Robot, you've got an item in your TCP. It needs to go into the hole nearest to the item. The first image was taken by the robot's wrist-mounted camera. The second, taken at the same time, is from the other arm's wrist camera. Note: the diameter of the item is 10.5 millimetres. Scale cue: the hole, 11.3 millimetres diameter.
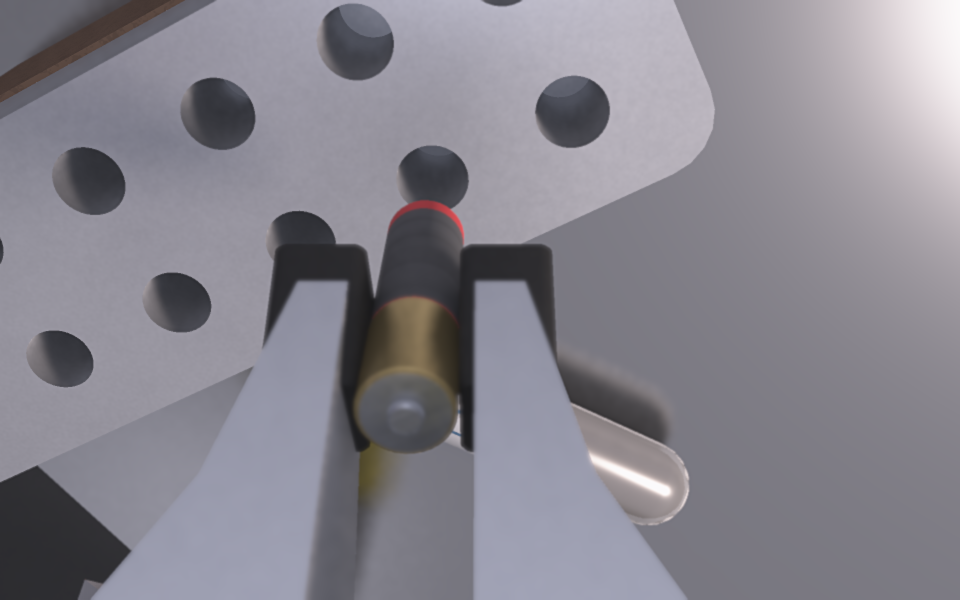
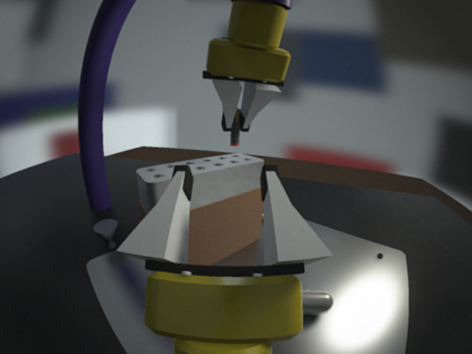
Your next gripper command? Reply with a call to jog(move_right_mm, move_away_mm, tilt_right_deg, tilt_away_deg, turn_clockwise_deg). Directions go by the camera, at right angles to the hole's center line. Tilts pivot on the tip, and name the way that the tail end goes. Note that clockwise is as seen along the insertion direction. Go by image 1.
jog(0.1, -0.3, 0, 0, 0)
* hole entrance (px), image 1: (432, 179)
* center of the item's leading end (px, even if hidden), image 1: (425, 234)
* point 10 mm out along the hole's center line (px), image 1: (429, 204)
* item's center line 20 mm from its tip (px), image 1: (418, 302)
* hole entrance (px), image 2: (233, 161)
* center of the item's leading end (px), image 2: (234, 145)
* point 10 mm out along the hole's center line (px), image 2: (234, 153)
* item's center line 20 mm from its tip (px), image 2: (235, 128)
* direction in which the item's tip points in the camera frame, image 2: [-0.04, 0.95, 0.31]
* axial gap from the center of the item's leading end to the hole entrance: 20 mm
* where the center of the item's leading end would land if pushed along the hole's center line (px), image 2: (233, 161)
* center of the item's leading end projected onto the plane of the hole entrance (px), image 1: (431, 181)
